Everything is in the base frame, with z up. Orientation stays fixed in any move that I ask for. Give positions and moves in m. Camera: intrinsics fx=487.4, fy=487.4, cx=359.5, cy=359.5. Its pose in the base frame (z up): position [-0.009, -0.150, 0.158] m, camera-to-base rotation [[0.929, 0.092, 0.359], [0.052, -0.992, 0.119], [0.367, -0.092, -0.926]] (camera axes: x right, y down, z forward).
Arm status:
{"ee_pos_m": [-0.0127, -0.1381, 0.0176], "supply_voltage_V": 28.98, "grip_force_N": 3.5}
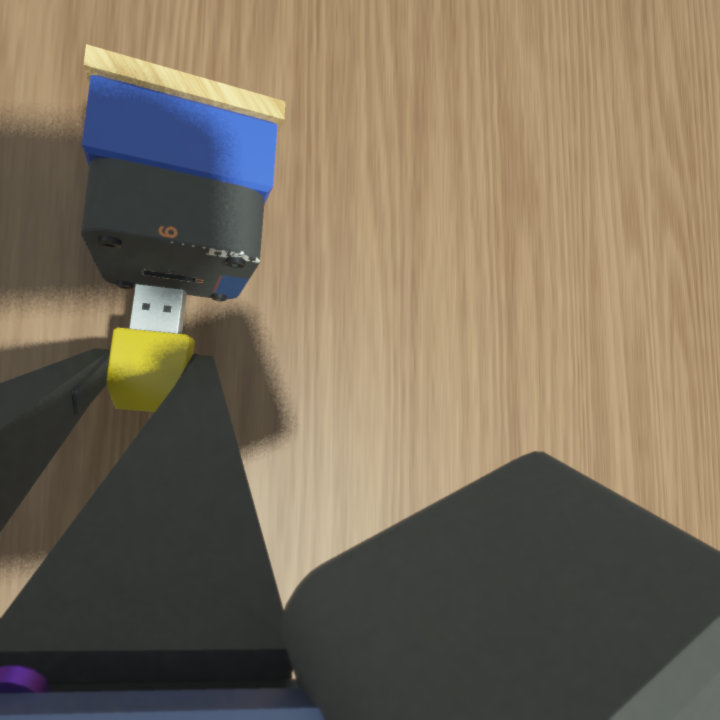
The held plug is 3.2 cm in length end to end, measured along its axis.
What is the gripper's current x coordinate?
-0.0127
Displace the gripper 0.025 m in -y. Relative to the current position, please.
[0.0000, -0.0250, 0.0000]
